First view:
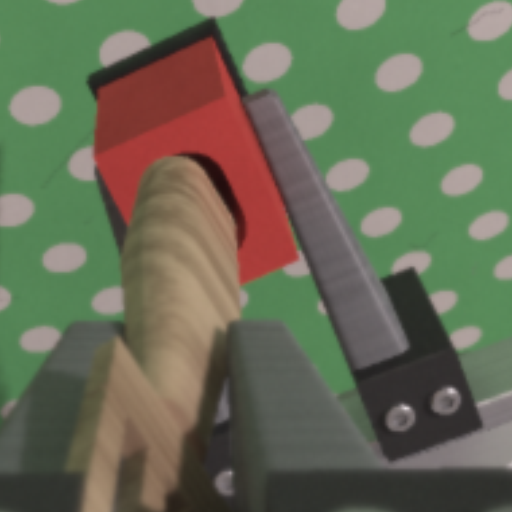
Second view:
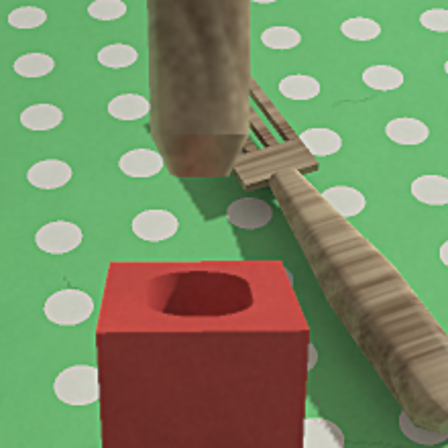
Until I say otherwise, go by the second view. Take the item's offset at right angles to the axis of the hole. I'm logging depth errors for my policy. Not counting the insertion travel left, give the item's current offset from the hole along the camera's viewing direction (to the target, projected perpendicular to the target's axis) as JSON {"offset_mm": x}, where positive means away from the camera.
{"offset_mm": 5}

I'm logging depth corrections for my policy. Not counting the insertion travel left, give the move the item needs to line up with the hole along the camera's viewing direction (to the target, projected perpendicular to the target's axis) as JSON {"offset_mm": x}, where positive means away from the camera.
{"offset_mm": -5}

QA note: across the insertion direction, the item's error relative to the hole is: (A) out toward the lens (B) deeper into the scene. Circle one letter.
B

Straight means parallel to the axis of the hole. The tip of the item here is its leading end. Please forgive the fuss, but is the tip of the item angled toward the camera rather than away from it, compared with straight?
Yes
